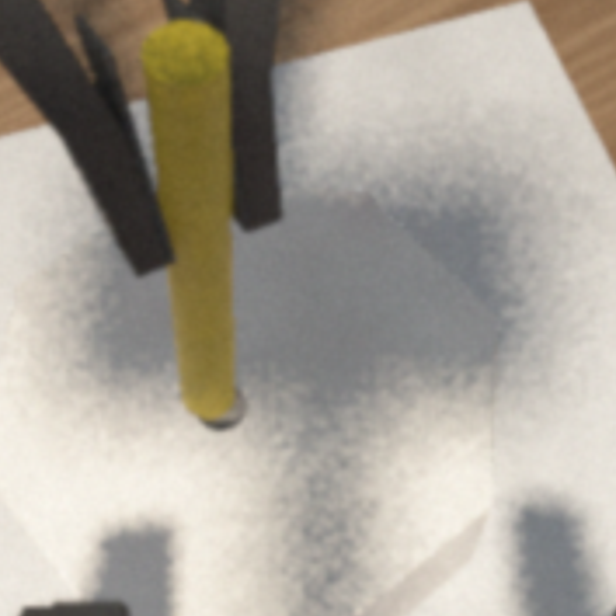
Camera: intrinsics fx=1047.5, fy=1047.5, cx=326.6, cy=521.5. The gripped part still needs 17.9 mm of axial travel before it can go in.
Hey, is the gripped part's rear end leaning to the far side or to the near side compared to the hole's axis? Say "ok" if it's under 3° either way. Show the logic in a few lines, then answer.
If it were straight, the gripped part would be seen about 29° from end-on
It's seen about 30° from end-on
Its rear end leans 30 - 29 = 1° to the far side, so its lower end points to the near side
Answer: ok
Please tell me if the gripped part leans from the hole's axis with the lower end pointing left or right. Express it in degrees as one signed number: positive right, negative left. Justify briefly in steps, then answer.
Lower end at (208, 395)
50 mm back along its center line: (192, 161)
If it were straight, that would be at (150, 174)
The difference has a component of 43.7 px right
At about 9.36 px/mm, that's 43.7 / 9.36 = 4.7 mm
Its rear end leans asin(4.7 / 50) = 5° that way, so its lower end points left
Answer: -5
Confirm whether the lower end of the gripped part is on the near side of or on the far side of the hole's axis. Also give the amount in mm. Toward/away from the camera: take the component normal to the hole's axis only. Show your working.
Lower end at (208, 395), hole at (221, 407)
Gap along the axis ≈ 17.9 mm
Pushed straight in, it lands at (221, 445)
Its miss has a component of 37.7 px to the near side
Scale that way ≈ 5.32 px/mm
Offset = 37.7 / 5.32 = 7.1 mm
Answer: 7.1 mm to the near side
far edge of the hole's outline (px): (215, 384)
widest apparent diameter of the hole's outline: 54 px
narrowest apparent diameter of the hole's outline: 47 px
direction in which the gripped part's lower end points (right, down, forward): [-0.07, 0.39, 0.92]
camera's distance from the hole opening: 18.0 cm
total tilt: 5°
